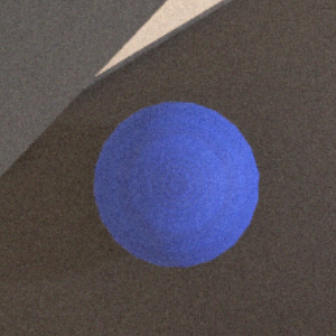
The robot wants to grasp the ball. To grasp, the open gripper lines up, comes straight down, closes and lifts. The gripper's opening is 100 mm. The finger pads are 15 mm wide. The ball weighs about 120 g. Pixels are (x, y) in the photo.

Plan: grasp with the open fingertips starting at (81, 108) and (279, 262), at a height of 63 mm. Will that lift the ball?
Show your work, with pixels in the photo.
Way in: clear.
The fingers overlap it by 11 mm from their tips.
They meet a corner or a slope.
That's too steep for friction to hold.
Answer: No
